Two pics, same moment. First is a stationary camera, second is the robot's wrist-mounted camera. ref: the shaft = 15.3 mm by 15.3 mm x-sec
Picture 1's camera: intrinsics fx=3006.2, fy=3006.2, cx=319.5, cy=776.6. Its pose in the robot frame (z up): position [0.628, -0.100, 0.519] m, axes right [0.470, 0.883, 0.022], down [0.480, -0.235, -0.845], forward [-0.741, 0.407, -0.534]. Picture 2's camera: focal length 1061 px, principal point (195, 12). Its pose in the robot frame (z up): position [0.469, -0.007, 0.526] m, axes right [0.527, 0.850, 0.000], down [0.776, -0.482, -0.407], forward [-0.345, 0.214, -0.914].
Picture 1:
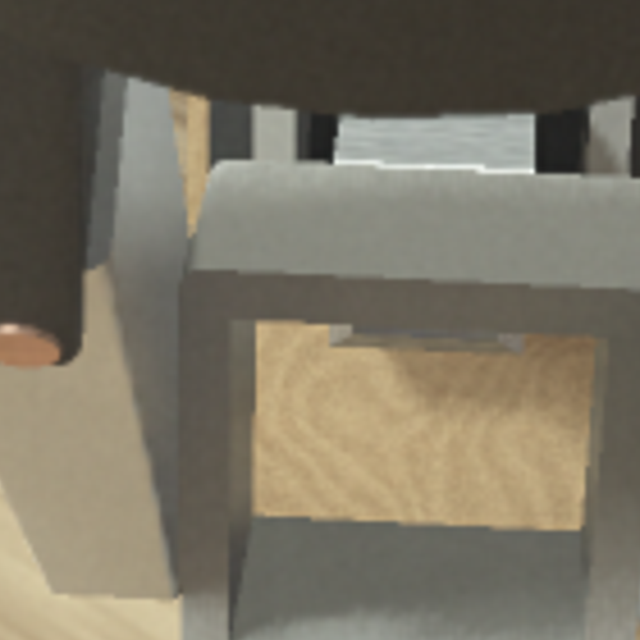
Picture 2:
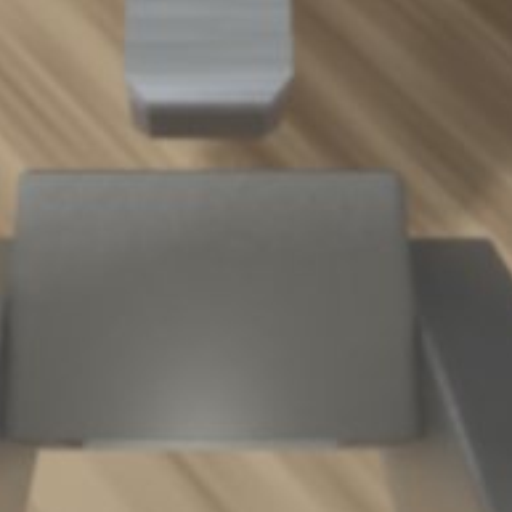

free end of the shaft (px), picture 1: (428, 270)
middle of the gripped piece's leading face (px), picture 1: (423, 372)
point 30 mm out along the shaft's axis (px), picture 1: (412, 441)
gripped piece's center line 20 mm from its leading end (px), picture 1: (412, 492)
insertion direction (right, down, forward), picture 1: [0.07, -0.53, 0.84]
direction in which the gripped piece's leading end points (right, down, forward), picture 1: [0.07, -0.53, 0.84]
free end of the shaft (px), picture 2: (207, 121)
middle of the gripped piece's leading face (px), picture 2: (208, 214)
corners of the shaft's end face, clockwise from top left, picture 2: (146, 102), (269, 102), (262, 139), (151, 139)
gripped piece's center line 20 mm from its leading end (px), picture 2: (209, 435)
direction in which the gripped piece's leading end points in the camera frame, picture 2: [0.00, -0.91, 0.41]
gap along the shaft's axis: 7.8 mm
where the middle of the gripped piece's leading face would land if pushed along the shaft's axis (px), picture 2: (208, 137)
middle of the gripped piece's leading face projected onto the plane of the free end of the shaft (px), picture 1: (427, 330)

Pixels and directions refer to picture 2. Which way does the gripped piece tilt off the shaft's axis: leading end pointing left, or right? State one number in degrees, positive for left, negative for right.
0

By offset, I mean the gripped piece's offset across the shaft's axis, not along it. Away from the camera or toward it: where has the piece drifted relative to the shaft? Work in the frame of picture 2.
Away from it
